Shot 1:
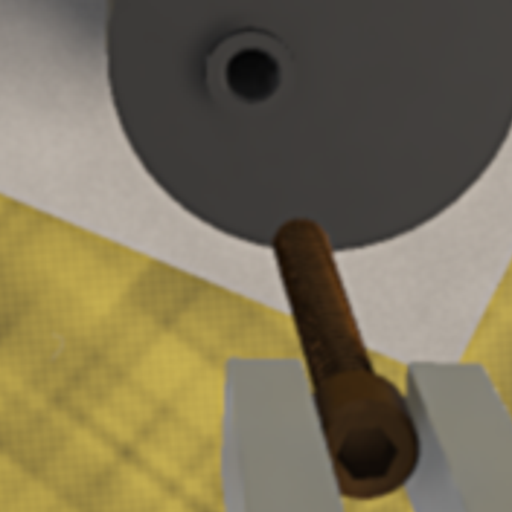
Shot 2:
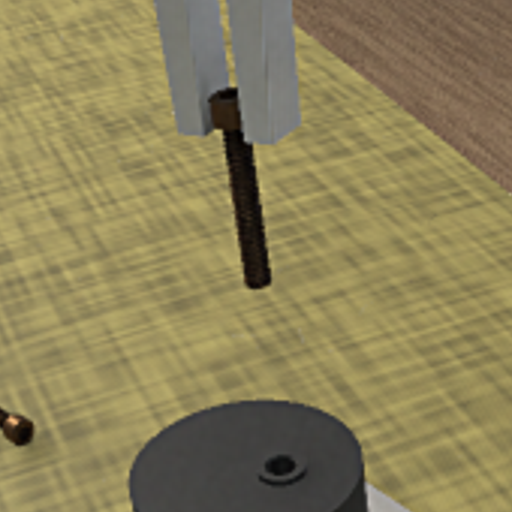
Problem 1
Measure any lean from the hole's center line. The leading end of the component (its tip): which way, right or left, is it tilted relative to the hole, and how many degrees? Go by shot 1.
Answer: Left, 1.8°
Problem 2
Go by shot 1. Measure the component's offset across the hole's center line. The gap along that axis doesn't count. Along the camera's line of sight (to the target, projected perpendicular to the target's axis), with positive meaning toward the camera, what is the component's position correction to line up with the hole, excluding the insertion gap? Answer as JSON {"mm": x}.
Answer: {"mm": 3.4}
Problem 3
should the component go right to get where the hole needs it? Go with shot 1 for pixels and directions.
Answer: no
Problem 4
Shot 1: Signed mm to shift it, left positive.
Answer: 0.9 mm
